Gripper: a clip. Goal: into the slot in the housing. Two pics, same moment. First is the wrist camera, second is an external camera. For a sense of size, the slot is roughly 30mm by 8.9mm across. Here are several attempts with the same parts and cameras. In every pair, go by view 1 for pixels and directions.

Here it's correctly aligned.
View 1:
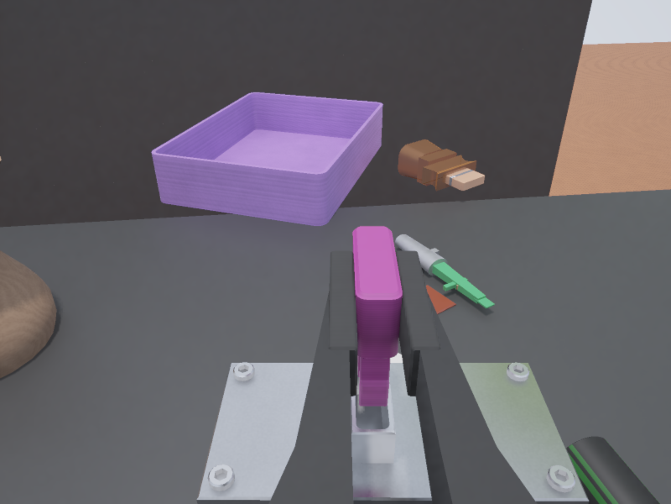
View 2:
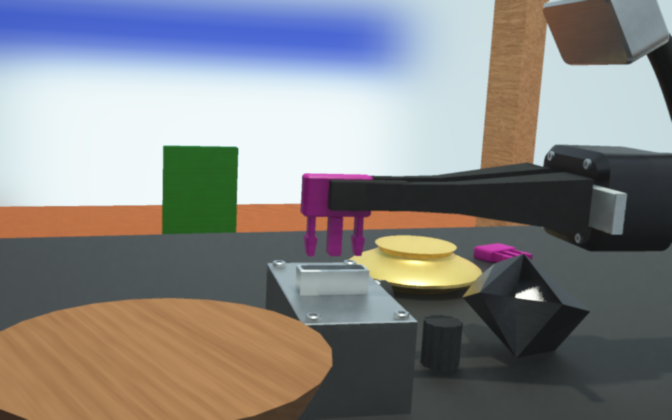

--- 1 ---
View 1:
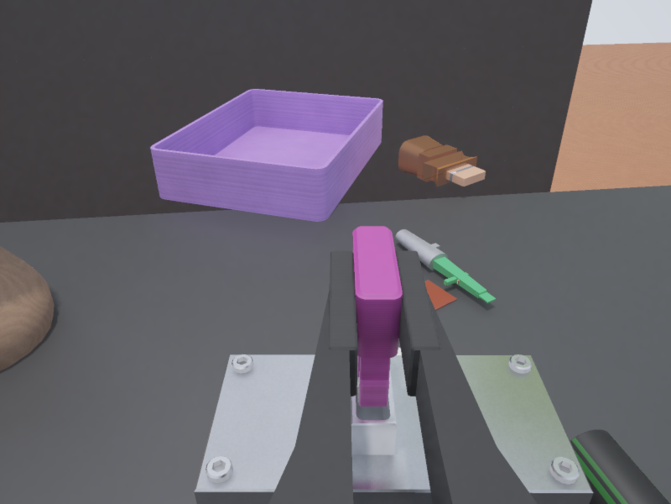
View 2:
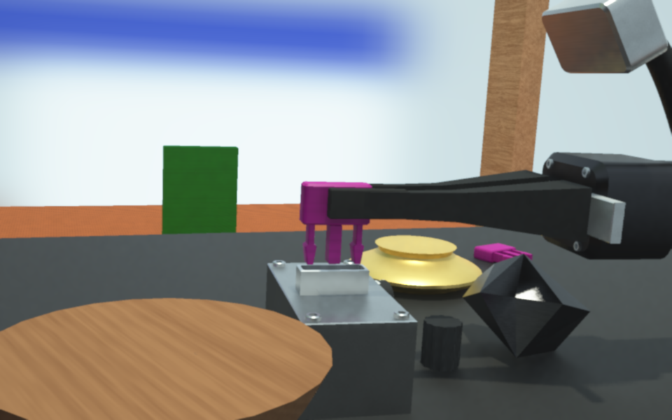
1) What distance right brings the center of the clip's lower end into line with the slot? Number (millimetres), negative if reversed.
0.0

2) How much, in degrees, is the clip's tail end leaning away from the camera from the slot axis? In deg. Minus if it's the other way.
0

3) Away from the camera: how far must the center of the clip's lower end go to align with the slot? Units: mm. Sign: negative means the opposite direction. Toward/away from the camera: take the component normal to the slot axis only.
-0.3

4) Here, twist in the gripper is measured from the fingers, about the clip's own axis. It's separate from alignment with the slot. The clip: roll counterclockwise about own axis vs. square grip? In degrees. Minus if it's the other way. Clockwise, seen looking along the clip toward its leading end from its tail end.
0

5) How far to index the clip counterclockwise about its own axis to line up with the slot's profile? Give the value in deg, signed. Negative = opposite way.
0
